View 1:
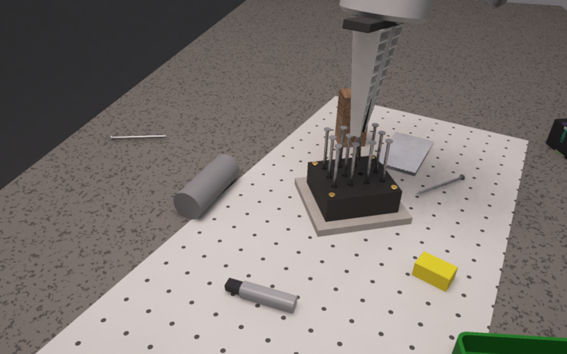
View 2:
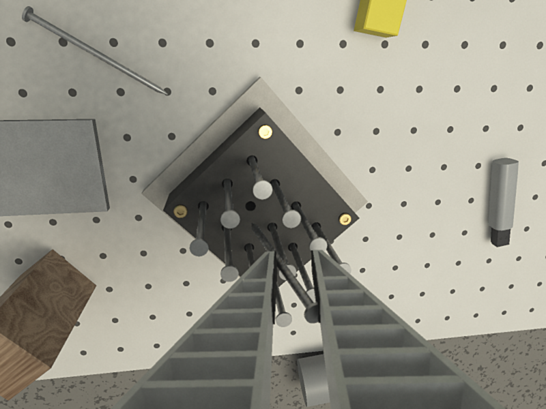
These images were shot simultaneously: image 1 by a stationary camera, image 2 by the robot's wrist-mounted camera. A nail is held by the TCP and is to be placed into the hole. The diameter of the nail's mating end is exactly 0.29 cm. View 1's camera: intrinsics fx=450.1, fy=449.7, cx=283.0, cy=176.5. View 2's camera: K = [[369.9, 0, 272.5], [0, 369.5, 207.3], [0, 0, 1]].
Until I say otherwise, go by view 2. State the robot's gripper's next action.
Swing the nail's tail end 11° left and 4° closer to the camera, pivoting on its tip. Shift the nail 1 mm right and 3 mm closer to the camera. Then push it straight in.
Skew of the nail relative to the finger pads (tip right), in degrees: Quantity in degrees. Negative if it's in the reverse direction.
-21
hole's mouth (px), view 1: (360, 173)
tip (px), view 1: (359, 160)
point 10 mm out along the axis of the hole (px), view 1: (361, 164)
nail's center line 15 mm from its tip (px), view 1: (359, 147)
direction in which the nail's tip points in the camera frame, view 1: [0.10, 0.73, 0.68]
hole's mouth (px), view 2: (250, 206)
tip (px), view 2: (251, 223)
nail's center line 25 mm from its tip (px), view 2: (271, 250)
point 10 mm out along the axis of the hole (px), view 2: (252, 214)
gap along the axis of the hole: 13 mm
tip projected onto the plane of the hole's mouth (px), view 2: (249, 212)
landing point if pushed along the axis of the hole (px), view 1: (357, 172)
